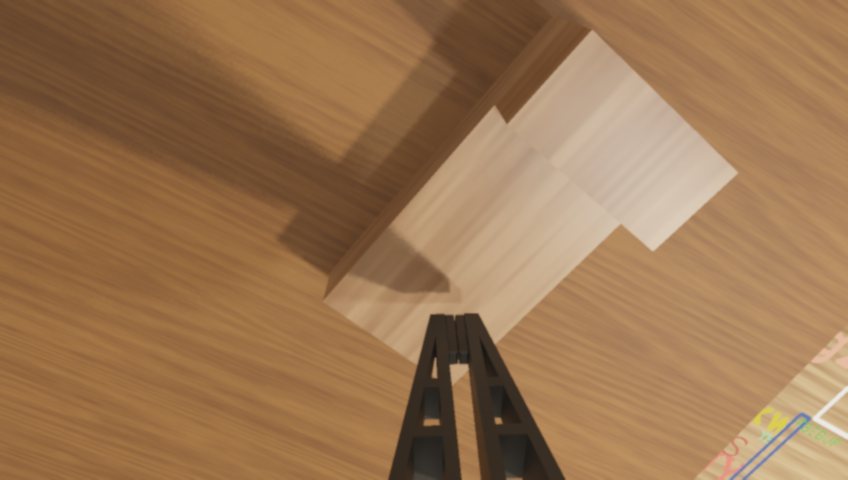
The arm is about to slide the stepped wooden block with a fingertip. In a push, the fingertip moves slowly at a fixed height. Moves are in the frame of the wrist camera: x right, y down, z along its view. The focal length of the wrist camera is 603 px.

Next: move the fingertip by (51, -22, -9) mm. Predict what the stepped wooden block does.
It slides along with almost no turn.
